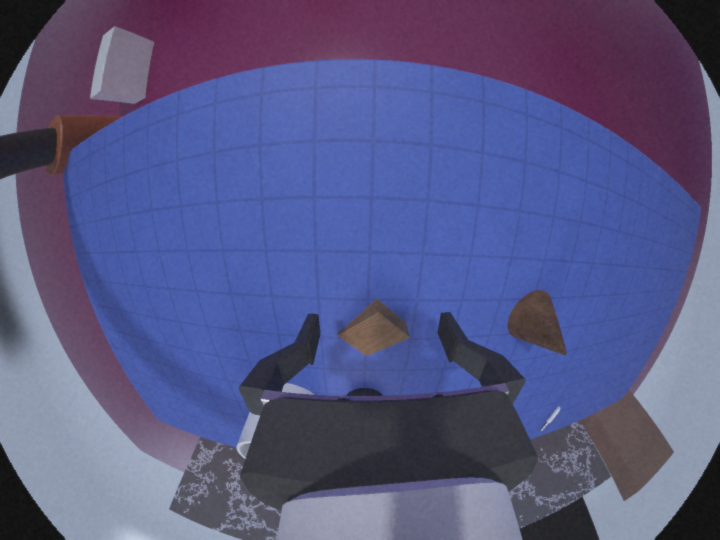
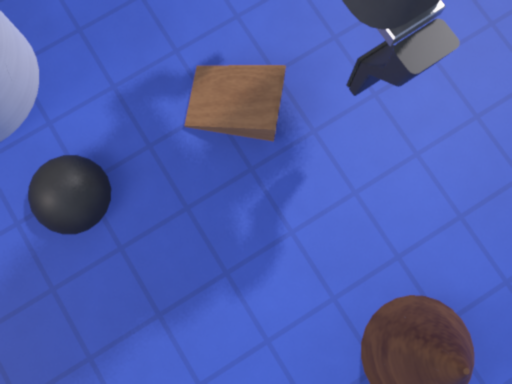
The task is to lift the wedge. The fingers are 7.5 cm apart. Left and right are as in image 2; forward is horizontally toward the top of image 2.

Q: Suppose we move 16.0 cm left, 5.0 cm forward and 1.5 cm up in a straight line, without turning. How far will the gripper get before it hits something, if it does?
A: All the way
